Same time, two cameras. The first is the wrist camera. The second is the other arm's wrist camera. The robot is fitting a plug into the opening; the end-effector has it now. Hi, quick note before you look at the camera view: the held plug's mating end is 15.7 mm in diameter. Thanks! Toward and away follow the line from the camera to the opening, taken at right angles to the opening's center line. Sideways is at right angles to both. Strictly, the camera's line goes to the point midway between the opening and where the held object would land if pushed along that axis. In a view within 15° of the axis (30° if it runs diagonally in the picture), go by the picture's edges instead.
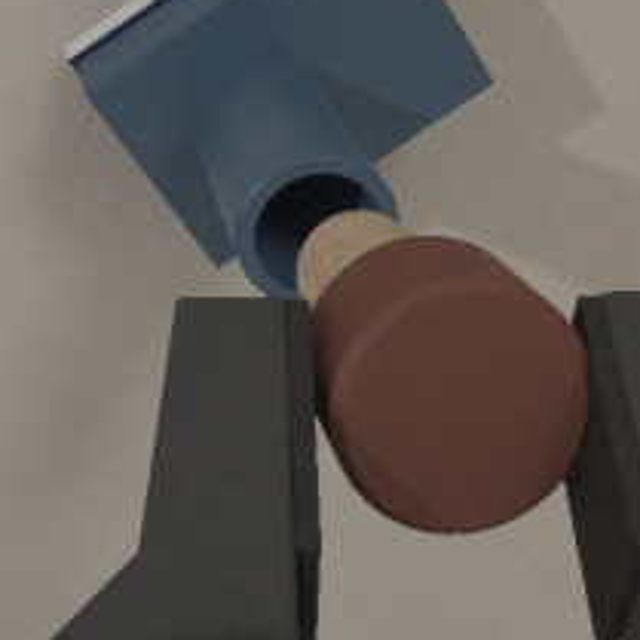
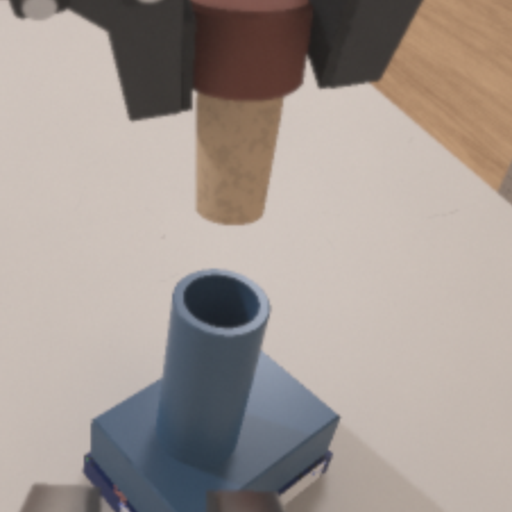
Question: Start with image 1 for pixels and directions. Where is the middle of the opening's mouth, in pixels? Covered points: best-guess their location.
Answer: (318, 234)

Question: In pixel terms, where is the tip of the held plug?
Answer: (357, 270)

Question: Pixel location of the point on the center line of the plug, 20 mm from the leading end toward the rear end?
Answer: (402, 329)

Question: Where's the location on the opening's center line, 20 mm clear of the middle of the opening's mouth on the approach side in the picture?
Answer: (357, 306)

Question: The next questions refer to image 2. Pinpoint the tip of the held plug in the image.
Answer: (229, 209)

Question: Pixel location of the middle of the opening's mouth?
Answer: (221, 300)

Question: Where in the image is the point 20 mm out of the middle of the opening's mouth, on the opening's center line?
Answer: (235, 226)

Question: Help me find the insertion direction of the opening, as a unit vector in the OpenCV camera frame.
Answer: [-0.03, 0.77, 0.63]

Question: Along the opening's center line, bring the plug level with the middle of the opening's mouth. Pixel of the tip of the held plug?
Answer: (215, 285)

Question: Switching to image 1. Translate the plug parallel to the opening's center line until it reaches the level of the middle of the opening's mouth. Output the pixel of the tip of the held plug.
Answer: (317, 198)

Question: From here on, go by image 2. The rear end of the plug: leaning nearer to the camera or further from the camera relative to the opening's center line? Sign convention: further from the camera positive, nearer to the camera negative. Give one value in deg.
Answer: 8

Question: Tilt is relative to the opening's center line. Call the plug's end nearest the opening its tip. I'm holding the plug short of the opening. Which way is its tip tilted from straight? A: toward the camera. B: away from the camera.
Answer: A

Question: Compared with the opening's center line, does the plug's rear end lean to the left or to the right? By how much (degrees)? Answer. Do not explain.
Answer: 4° left

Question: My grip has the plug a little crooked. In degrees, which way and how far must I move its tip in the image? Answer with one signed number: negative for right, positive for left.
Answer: 4°

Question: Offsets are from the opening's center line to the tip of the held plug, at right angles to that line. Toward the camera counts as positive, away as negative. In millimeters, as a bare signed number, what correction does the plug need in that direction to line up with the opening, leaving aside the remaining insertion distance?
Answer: 4

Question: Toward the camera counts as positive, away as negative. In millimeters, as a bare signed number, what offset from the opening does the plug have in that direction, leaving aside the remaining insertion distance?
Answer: -4

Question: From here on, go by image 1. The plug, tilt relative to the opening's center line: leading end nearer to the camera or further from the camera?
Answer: Further

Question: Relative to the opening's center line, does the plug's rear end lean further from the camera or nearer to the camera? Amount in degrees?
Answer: 9° nearer
